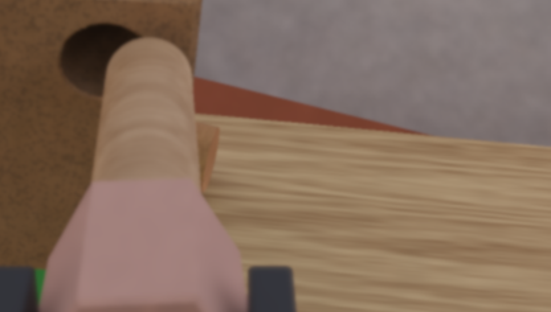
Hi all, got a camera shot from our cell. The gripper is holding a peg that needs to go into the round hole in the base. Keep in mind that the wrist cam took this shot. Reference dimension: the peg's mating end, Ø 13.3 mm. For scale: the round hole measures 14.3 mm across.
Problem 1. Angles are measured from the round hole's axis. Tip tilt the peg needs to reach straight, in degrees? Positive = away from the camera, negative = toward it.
-16°
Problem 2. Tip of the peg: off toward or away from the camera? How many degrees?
Away, 16°
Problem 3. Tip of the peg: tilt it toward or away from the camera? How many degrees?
Toward, 16°
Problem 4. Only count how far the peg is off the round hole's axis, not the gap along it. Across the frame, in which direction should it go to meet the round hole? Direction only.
left
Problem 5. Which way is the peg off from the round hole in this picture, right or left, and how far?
Right, 6.9 mm
